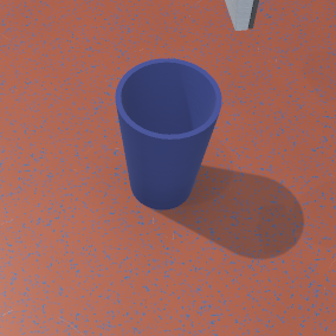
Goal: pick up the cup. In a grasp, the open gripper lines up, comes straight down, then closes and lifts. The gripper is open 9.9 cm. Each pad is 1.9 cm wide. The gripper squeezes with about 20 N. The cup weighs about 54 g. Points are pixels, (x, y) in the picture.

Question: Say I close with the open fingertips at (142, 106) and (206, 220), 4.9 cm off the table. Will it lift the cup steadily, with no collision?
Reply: Yes.
